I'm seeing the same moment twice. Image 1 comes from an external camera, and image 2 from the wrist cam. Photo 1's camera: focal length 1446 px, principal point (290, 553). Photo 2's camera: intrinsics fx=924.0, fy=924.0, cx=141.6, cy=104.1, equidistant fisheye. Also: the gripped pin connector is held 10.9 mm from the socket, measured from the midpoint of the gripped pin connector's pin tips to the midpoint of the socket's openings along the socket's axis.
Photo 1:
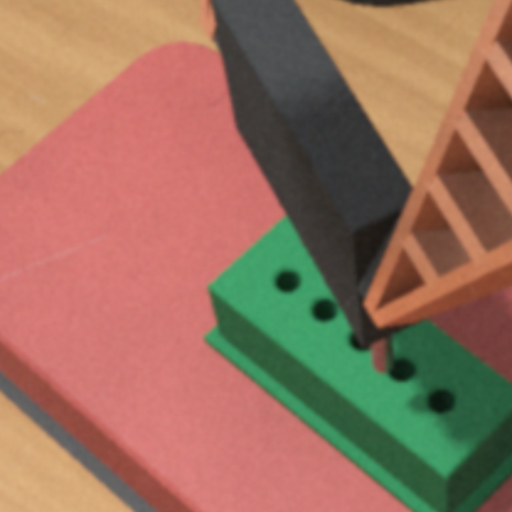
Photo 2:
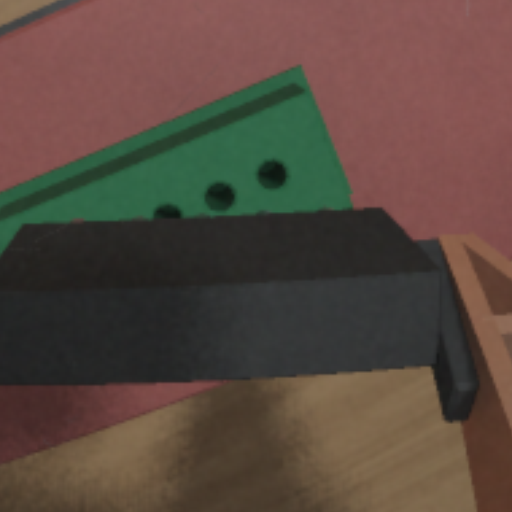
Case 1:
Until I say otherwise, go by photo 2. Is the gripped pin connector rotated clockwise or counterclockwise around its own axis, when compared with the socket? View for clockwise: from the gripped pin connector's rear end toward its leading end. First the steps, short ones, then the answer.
Across its leading end, its midline runs from (67, 230) to (336, 217)
Matched to the socket, that would run from (78, 274) to (327, 171)
So it's rolled about 21° clockwise
So: clockwise
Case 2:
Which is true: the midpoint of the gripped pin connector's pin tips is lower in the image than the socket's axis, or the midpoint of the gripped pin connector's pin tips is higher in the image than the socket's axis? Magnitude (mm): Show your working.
Leading end at (202, 224), socket at (167, 220)
Gap along the axis ≈ 10.9 mm
Pushed straight in, it lands at (200, 206)
Its miss has a component of 14.0 px up in the image
Scale that way ≈ 6.91 px/mm
Offset = 14.0 / 6.91 = 2.0 mm
So: higher, 2.0 mm
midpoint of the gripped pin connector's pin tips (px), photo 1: (334, 279)
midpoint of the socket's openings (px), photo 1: (363, 338)
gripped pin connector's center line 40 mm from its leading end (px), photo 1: (311, 94)
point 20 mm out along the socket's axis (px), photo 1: (355, 263)
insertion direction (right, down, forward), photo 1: [0.10, 0.38, 0.92]
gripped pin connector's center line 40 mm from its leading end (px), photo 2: (210, 333)
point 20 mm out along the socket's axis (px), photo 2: (164, 259)
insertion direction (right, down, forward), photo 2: [0.04, -0.11, 0.99]
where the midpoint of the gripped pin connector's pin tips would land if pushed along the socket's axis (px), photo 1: (338, 319)
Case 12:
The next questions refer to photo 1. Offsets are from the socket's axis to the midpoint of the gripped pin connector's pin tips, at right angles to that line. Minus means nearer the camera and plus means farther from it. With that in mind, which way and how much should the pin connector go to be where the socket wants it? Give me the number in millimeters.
-3.8 mm
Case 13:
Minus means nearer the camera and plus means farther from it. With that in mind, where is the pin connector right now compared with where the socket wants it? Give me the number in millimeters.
+3.8 mm
